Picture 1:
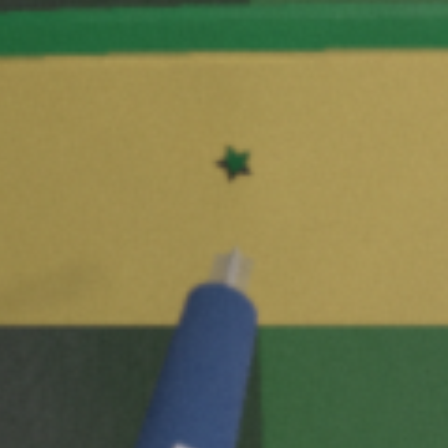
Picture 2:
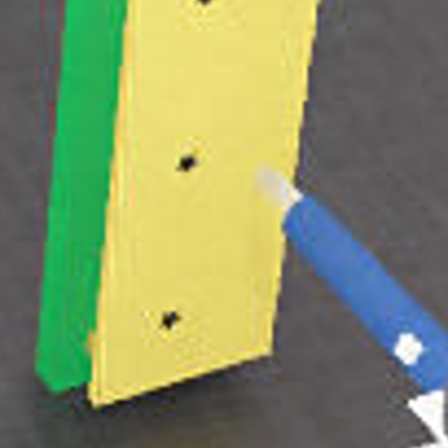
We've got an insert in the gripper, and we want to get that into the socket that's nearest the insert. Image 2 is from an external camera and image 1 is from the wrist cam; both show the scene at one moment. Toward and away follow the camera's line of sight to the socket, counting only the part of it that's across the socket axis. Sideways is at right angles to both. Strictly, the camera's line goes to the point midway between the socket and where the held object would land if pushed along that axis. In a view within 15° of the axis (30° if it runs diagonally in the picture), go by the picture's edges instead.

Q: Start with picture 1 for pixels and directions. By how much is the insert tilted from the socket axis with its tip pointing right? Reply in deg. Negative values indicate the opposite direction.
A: 0

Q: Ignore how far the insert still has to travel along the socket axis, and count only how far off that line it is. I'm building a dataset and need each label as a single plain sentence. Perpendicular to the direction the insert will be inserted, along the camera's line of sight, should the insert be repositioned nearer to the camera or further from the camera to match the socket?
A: It should be repositioned nearer to the camera.

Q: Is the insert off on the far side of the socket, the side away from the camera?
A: Yes

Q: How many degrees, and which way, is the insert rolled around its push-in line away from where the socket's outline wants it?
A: 27° clockwise.

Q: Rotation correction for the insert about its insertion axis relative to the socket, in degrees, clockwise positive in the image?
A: -27

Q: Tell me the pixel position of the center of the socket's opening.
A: (234, 163)

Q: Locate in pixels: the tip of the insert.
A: (234, 261)

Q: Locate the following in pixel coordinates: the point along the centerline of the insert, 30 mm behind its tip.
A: (191, 426)

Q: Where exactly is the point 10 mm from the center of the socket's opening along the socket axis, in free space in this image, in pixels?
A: (222, 203)

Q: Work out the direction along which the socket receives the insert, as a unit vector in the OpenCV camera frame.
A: [0.00, -0.46, 0.89]

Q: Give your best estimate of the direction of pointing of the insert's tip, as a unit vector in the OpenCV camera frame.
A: [0.00, -0.46, 0.89]

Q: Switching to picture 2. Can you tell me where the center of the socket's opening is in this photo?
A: (188, 162)

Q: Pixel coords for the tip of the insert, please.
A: (261, 173)

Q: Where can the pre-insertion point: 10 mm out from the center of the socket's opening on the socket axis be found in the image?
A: (226, 204)

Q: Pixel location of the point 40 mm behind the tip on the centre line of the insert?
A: (423, 349)

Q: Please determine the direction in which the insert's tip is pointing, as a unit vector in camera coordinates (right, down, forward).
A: [-0.40, -0.60, 0.69]

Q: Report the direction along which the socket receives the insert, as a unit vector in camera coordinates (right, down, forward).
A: [-0.40, -0.60, 0.69]

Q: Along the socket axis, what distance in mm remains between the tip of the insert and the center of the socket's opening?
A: 6.4 mm

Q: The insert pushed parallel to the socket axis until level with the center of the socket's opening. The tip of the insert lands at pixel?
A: (236, 147)

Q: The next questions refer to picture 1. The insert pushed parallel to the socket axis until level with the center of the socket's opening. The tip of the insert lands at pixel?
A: (241, 234)
